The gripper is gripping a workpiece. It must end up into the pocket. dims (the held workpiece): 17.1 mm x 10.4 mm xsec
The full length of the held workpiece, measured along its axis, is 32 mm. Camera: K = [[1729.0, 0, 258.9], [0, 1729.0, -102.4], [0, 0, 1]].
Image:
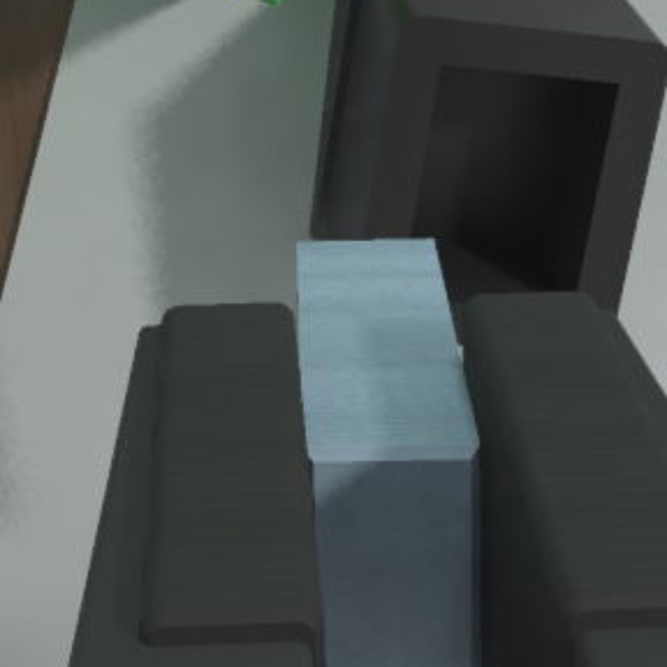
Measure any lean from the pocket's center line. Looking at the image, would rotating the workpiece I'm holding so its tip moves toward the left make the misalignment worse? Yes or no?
No

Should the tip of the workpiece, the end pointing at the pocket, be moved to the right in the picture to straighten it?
No

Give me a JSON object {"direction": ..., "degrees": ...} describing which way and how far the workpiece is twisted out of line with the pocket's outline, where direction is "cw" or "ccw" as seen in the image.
{"direction": "ccw", "degrees": 9}

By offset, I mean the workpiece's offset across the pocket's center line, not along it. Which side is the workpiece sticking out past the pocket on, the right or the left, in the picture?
left

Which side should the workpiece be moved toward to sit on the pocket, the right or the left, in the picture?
right

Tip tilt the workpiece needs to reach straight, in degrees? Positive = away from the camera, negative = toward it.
-5°
